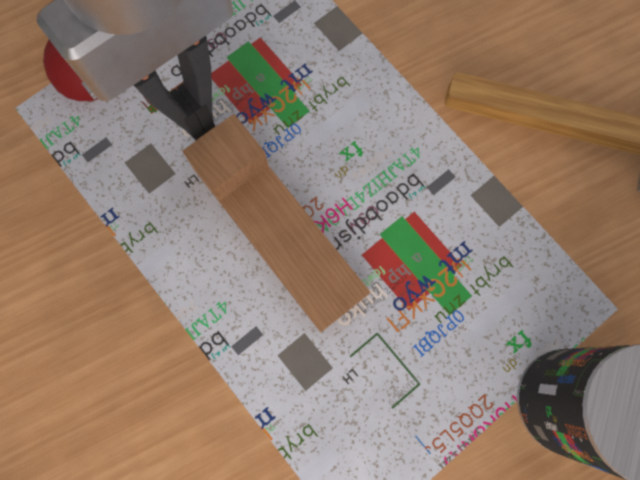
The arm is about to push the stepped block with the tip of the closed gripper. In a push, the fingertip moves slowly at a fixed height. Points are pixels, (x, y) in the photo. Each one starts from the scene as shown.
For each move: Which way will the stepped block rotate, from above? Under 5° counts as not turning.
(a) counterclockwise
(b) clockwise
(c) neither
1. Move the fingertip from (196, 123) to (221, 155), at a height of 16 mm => c
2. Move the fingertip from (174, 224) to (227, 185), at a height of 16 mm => b
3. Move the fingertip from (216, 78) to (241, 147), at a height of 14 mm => c
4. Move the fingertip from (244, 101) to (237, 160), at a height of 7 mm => a
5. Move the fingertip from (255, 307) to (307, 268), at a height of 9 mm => a
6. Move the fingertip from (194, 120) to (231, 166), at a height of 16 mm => c
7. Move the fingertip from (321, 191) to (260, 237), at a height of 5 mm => b
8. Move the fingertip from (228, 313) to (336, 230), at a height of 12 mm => a
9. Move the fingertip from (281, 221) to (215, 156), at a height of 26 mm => c
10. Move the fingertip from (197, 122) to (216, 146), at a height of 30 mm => c
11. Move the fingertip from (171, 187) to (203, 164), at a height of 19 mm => b
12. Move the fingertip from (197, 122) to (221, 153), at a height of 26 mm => c
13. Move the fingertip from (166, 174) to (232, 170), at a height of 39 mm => b
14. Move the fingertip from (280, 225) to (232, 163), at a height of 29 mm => c
